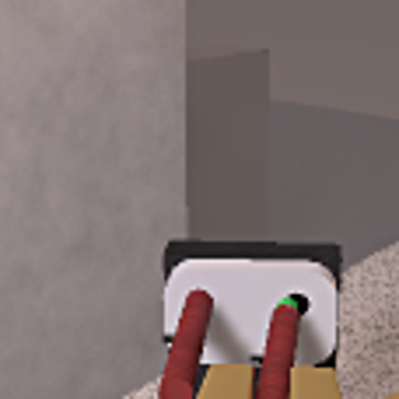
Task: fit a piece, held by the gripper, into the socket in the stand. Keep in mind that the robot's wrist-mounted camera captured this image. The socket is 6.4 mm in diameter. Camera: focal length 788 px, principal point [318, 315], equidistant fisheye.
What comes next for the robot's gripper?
Swing the piece's back end 4° to the right and 2° toward the viewer, pivoting on its tip. Shift the piece 2.4 mm to the right. Then push it straight in.

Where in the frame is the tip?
[287, 306]

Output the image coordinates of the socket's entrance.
[296, 304]

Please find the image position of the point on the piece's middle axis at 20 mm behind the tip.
[281, 344]

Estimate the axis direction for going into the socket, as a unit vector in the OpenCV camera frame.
[-0.02, -0.43, 0.90]

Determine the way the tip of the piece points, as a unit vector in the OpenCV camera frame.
[0.04, -0.47, 0.88]

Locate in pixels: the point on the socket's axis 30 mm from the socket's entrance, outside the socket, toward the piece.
[296, 359]

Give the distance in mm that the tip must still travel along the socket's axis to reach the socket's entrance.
0.4 mm

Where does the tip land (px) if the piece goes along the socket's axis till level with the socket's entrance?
[287, 306]

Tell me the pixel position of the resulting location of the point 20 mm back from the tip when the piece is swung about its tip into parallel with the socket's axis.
[286, 341]
